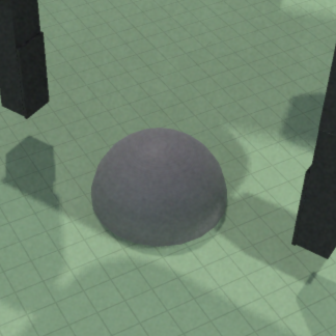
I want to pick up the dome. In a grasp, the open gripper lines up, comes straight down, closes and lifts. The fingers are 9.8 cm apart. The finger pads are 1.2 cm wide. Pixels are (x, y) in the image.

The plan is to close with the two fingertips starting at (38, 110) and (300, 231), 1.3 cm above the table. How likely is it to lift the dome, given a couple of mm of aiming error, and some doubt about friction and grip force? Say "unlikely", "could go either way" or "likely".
could go either way
